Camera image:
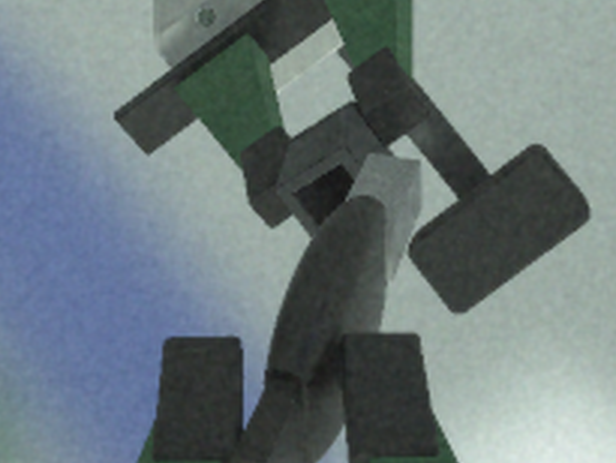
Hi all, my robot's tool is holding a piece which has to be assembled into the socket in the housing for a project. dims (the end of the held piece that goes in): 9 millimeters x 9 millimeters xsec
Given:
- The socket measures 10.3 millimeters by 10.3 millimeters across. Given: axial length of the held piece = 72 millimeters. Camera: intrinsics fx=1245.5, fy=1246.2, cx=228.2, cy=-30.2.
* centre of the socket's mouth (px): (334, 201)
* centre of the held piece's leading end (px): (396, 178)
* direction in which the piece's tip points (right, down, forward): [0.35, -0.39, 0.85]
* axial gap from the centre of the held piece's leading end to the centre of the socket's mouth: 4 mm
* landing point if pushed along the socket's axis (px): (396, 167)
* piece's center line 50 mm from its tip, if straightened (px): (384, 336)
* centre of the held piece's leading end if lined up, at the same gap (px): (332, 212)

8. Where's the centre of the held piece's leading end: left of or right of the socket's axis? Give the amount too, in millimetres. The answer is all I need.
right, 10 mm

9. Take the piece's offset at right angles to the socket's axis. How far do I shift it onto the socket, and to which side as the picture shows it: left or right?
10 mm to the left

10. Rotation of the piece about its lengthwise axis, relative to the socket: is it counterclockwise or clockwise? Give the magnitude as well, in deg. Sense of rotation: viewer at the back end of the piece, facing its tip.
clockwise, 35.0°

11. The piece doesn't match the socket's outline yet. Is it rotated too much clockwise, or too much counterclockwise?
It's rotated too much clockwise.

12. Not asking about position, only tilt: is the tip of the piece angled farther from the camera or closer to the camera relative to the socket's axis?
closer

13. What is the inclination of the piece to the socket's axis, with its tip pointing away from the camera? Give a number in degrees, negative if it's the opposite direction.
-10.6

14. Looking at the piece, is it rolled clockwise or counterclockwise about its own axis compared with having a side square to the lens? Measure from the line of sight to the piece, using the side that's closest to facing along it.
counterclockwise

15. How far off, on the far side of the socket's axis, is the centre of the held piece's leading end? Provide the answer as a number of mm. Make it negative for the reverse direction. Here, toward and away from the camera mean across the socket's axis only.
-8

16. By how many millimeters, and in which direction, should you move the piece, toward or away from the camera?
8 mm away from the camera

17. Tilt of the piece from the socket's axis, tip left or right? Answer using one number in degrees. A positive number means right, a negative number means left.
10.7
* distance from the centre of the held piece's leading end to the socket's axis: 13 mm
